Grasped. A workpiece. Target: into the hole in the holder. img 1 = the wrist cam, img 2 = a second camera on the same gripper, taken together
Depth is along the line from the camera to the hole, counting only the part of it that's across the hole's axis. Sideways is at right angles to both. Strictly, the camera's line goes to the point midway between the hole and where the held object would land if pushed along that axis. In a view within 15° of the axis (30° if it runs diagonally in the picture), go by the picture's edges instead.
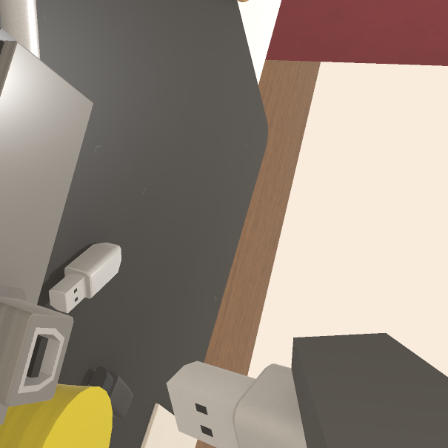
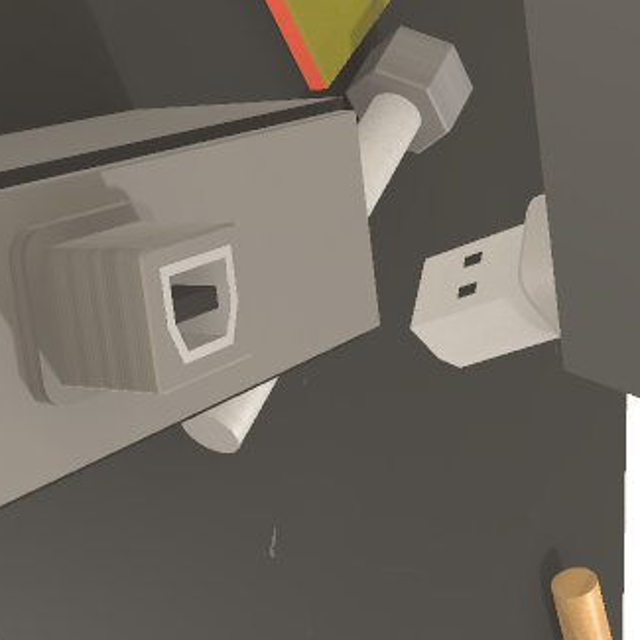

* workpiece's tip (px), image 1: [185, 391]
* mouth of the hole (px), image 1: [43, 359]
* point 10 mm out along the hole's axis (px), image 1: [93, 379]
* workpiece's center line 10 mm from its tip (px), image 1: [245, 412]
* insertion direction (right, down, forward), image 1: [-0.86, -0.13, 0.50]
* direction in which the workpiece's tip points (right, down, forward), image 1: [-0.70, 0.02, 0.71]
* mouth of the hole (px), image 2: [202, 305]
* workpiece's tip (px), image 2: [439, 319]
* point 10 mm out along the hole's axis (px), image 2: [286, 308]
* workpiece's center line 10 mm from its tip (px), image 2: [536, 287]
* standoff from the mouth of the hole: 24.5 mm
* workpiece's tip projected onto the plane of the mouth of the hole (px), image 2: [223, 310]
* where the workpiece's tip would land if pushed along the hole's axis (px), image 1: [52, 341]
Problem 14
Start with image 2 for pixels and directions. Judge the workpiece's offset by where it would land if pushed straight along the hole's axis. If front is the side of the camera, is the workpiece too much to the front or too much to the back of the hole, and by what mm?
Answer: Too much to the back, 3.1 mm.
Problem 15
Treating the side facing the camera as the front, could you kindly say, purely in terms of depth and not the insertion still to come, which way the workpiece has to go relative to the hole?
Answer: Toward the front
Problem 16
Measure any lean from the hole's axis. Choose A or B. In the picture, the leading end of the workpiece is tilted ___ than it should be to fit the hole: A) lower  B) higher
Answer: A
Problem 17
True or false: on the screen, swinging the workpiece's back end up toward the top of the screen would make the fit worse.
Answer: True
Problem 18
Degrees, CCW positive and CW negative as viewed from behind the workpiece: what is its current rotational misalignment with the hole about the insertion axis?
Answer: 37°
